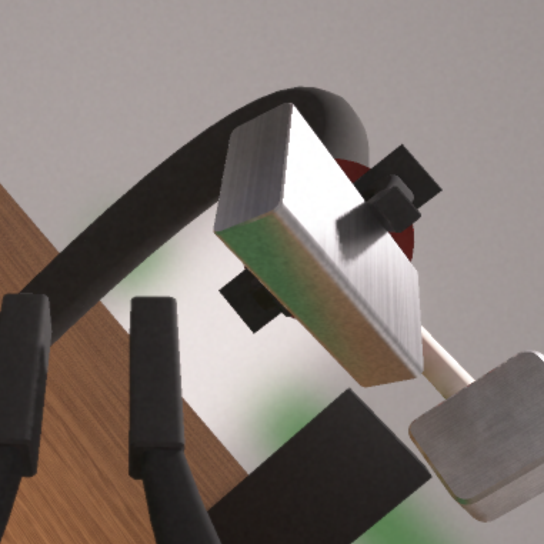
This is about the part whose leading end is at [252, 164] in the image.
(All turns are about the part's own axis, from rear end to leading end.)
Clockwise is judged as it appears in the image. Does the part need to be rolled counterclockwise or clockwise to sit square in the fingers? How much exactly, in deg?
30 deg counterclockwise
